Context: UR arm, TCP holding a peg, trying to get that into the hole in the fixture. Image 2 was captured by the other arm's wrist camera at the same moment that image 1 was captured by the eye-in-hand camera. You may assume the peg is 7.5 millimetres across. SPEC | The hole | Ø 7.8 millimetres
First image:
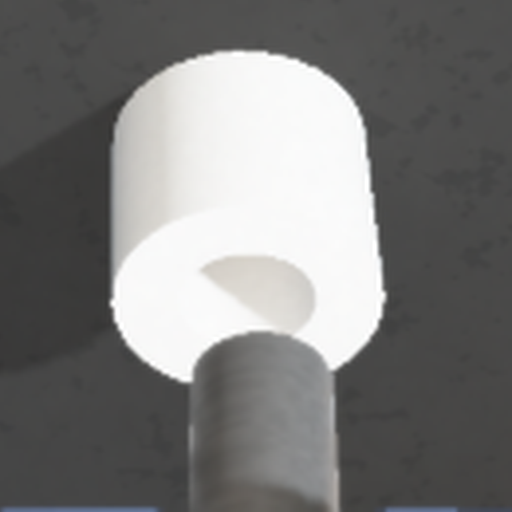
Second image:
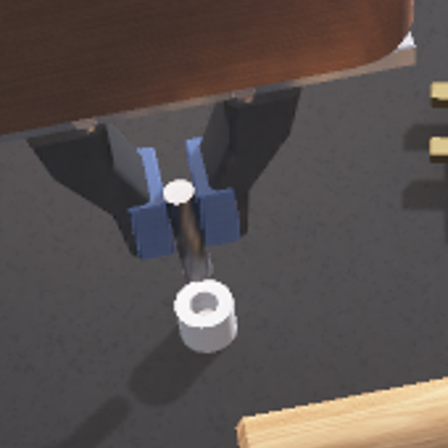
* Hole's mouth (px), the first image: [247, 301]
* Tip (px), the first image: [261, 381]
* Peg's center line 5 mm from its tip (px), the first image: [263, 458]
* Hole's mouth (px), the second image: [203, 303]
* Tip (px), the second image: [198, 271]
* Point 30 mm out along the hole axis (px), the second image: [190, 232]
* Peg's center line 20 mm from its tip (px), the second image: [185, 221]
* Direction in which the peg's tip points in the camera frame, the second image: [0.07, 0.58, 0.81]
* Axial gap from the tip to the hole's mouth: 8.9 mm
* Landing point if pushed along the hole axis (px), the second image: [201, 291]
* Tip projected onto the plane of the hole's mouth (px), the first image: [253, 251]
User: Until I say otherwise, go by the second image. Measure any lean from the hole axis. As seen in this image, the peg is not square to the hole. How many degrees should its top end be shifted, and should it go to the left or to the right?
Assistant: 2 degrees, to the right
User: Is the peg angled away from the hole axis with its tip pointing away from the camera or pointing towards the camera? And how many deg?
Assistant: 2° towards
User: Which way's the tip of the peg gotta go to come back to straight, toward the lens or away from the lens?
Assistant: Away
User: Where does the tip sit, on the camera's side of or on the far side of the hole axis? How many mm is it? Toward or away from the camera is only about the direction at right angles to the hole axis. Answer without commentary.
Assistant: 4.1 mm to the far side
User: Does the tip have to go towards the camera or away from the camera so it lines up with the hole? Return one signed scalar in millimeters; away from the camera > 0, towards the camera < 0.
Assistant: -4.1
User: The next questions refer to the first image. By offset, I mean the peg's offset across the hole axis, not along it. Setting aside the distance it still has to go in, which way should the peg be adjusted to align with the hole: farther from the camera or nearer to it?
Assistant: Farther
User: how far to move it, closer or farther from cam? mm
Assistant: farther, 4.0 mm
